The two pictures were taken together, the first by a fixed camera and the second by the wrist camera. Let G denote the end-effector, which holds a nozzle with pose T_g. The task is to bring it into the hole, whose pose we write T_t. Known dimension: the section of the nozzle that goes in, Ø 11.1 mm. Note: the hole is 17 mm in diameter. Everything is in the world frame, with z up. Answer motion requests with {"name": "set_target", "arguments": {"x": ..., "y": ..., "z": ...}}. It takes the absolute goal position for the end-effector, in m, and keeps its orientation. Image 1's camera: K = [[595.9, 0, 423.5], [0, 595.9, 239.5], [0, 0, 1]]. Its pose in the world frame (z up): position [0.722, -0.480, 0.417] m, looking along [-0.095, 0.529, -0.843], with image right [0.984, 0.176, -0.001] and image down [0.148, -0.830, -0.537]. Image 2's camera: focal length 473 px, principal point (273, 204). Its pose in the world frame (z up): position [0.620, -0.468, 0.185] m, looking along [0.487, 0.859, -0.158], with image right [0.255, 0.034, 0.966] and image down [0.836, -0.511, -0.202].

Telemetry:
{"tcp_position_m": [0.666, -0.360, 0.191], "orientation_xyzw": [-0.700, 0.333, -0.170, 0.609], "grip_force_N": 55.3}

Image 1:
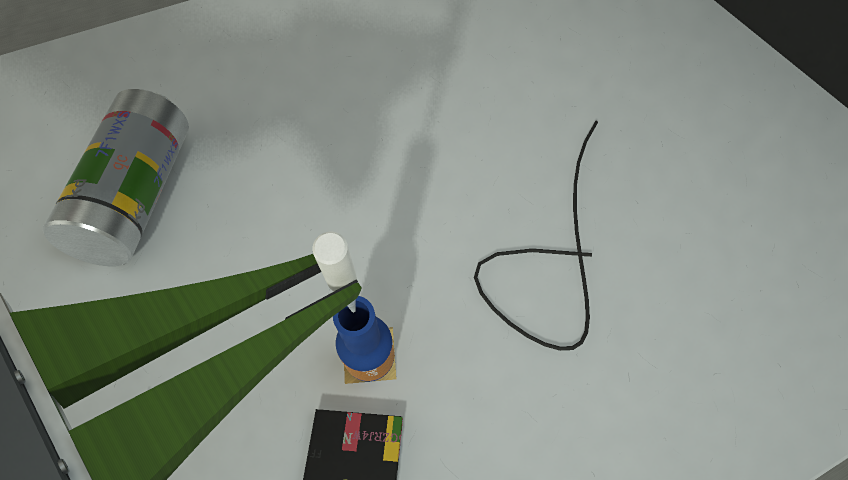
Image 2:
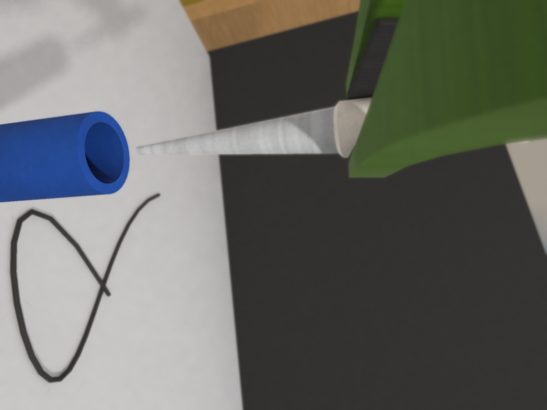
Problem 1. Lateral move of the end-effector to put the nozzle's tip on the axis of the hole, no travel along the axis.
{"name": "set_target", "arguments": {"x": 0.665, "y": -0.361, "z": 0.191}}
